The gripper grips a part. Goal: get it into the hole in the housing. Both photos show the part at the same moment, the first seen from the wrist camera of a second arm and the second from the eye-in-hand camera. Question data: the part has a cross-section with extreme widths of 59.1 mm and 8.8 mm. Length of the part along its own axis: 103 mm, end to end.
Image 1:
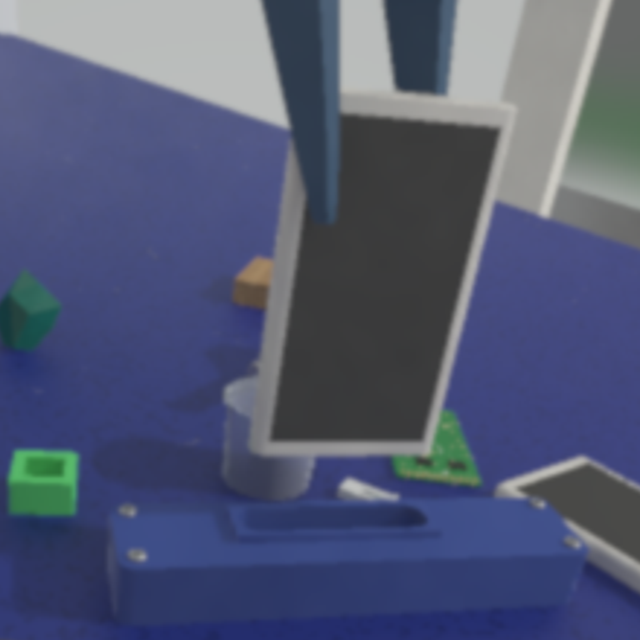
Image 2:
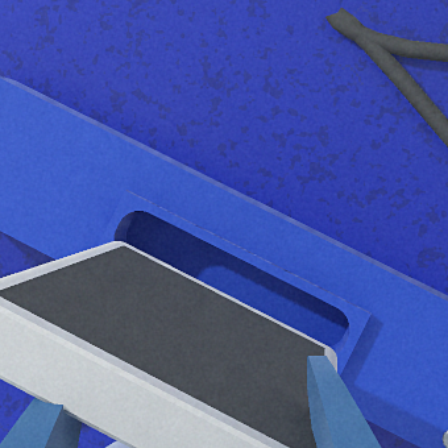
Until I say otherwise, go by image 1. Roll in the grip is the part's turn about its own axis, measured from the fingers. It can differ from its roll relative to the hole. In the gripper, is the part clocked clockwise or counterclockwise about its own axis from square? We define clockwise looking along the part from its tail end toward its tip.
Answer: clockwise
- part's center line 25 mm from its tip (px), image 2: (203, 326)

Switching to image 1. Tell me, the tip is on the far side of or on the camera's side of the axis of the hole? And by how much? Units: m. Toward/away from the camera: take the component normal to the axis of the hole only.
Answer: 0.003 m to the far side

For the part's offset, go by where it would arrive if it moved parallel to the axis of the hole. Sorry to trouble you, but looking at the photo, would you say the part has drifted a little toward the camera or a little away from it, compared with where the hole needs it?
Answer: away
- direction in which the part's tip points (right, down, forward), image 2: [0.10, 0.02, 0.99]
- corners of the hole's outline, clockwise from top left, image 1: (234, 508), (417, 504), (432, 526), (244, 531)
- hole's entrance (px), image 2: (230, 283)
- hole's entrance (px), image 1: (334, 517)
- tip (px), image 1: (340, 449)
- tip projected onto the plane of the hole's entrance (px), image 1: (328, 511)
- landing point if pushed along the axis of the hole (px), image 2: (227, 298)

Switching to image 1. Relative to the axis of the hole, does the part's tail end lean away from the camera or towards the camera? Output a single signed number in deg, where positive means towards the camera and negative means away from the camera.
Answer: -0.2
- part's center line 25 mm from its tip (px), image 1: (354, 376)
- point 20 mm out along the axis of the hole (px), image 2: (221, 292)
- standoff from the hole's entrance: 0.023 m

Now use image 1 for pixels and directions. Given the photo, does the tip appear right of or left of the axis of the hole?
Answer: left

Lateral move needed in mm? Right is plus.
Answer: 2 mm
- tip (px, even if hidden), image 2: (217, 310)
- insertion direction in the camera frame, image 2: [0.10, 0.02, 0.99]
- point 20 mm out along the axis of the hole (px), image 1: (345, 463)
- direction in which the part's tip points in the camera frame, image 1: [-0.11, 0.85, 0.51]
